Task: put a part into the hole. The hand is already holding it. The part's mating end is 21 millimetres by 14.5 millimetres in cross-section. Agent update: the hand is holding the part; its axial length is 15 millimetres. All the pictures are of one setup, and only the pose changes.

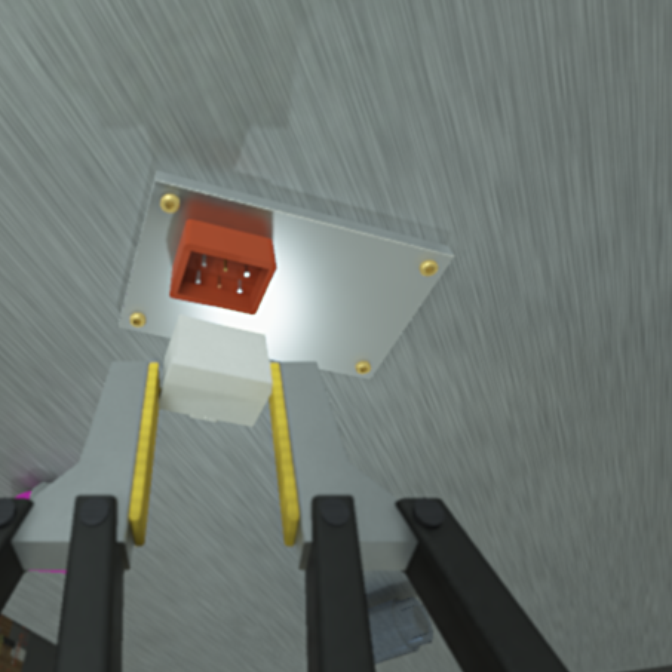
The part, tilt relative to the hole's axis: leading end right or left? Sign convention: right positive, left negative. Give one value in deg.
0.0
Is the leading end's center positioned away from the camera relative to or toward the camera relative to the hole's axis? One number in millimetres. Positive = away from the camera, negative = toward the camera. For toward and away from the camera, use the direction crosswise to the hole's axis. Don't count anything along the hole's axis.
+2.7
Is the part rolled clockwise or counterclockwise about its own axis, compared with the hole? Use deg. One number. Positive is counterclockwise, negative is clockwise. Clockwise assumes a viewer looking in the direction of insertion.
-0.4
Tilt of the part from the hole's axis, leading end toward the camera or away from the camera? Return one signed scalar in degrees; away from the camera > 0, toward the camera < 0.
0.0
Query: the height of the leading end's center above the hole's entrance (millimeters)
20.8

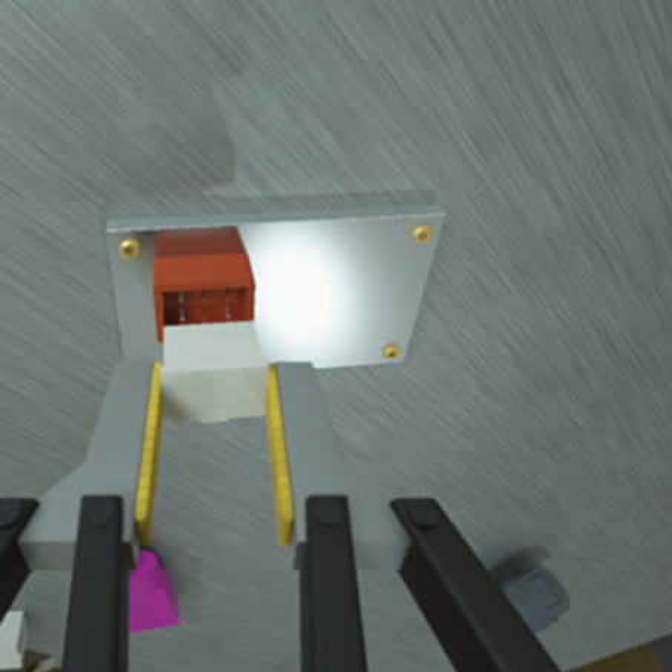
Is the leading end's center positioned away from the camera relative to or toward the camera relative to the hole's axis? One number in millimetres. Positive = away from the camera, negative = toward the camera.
+1.9
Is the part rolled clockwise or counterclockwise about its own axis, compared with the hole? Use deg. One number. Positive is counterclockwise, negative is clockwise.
-0.1
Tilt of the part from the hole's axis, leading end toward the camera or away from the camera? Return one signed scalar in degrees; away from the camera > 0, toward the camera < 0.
+2.6
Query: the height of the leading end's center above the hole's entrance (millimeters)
10.4

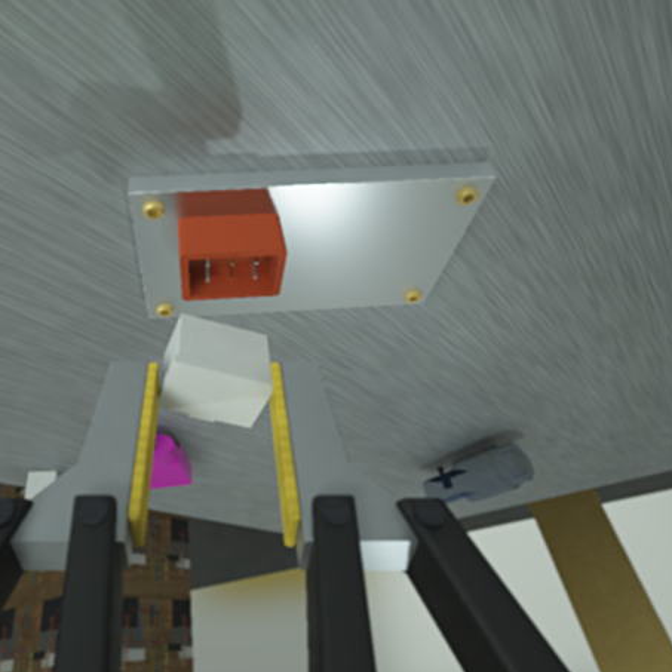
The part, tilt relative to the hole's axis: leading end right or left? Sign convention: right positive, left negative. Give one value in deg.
+3.0
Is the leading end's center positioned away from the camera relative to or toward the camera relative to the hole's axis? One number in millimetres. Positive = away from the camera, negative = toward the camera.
+6.6
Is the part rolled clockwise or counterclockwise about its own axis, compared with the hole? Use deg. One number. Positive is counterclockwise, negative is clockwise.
-19.3
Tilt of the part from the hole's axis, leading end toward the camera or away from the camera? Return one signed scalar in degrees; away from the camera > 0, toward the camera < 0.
+15.8
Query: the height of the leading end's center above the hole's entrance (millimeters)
14.7

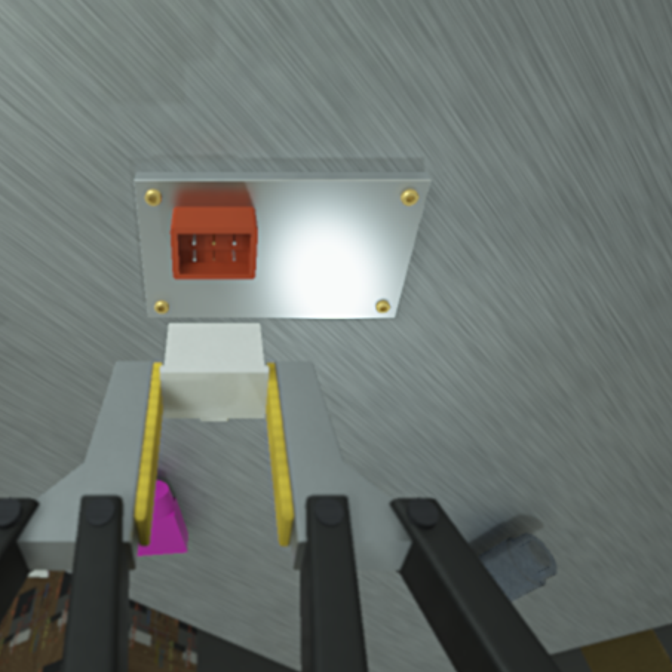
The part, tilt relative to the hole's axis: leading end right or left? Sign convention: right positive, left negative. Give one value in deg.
0.0
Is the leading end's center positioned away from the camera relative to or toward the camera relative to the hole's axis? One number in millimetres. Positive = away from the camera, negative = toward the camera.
0.0
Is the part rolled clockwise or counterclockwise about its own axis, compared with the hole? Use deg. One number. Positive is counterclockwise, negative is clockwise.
0.0
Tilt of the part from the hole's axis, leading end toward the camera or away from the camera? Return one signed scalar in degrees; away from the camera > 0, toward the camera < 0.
0.0
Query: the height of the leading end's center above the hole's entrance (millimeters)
37.3

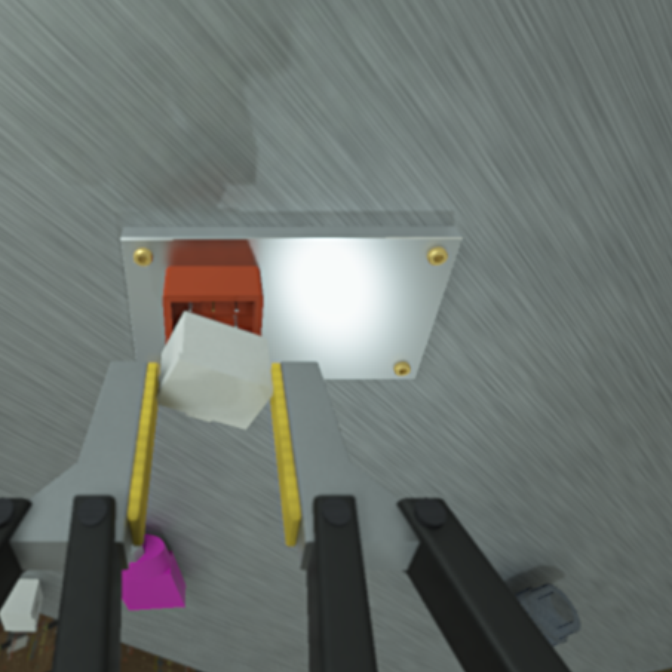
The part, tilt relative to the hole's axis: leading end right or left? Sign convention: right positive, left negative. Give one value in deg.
+0.2
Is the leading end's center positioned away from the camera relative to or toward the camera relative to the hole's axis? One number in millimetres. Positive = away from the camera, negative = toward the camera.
-3.3
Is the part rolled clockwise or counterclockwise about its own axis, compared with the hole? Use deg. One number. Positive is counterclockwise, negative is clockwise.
-24.2
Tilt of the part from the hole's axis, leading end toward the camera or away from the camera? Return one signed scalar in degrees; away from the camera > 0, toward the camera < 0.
+0.7
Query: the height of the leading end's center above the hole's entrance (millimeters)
10.8

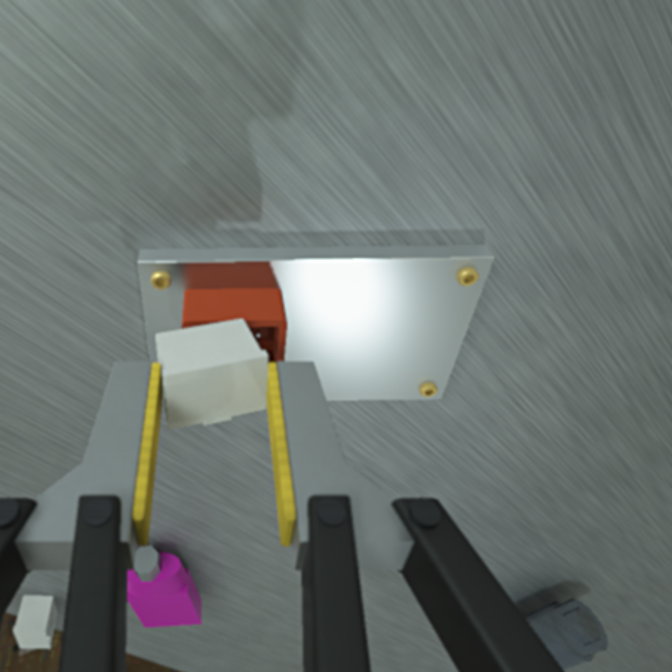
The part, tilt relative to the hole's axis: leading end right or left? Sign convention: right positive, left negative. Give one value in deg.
-15.3
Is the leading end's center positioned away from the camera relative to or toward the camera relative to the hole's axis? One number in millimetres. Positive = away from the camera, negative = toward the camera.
-3.7
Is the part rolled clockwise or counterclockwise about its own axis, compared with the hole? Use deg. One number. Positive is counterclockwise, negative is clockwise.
-0.9
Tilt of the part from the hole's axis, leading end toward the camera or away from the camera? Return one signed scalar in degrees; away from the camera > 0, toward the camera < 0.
+9.3
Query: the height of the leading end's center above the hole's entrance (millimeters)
3.9
